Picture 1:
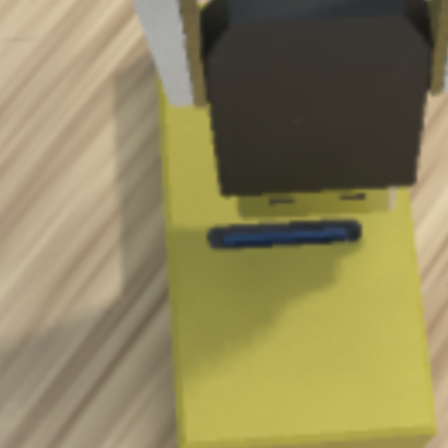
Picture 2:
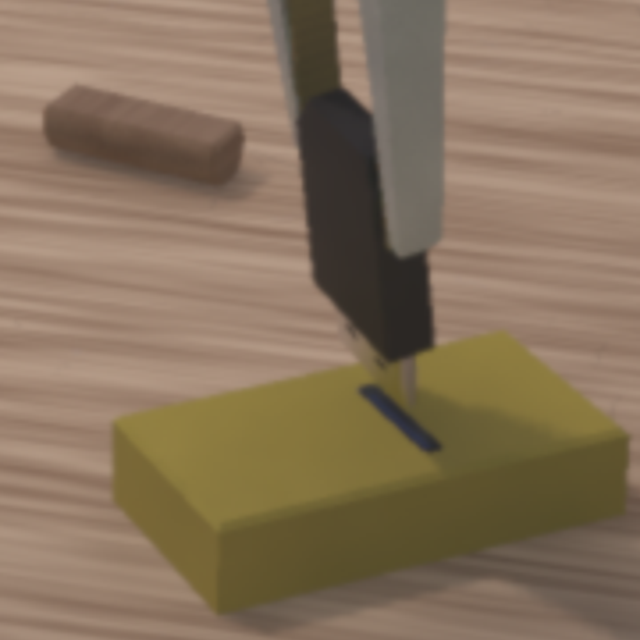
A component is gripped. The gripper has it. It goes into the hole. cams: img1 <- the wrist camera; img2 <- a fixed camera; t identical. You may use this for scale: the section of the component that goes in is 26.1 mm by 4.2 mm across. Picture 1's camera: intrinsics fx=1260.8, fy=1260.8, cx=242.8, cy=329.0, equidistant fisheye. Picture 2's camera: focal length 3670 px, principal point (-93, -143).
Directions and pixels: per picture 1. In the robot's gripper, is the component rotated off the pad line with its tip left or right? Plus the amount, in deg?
0°
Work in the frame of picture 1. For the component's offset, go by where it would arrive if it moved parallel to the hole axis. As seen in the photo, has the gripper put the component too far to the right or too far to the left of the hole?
It has put it too far to the right.
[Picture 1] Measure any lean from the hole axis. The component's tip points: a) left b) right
b
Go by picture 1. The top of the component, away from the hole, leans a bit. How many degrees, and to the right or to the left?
6° to the left
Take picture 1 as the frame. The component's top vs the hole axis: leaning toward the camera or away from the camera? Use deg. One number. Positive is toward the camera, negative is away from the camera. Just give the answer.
-8
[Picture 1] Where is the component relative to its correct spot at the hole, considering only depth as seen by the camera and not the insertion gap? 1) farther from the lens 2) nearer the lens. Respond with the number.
1
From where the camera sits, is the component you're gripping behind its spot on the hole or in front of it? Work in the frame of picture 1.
Behind
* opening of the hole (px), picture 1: (285, 234)
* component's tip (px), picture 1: (316, 205)
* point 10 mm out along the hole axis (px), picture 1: (288, 212)
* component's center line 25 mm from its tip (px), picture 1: (316, 119)
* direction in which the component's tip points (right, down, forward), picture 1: [0.05, 0.42, 0.91]
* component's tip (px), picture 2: (378, 369)
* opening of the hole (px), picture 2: (399, 417)
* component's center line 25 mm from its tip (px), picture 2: (367, 255)
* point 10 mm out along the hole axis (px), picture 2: (401, 368)
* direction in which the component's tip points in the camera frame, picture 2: [0.14, 0.87, 0.47]
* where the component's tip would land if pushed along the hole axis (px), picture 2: (377, 407)
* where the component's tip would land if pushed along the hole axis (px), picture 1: (312, 222)
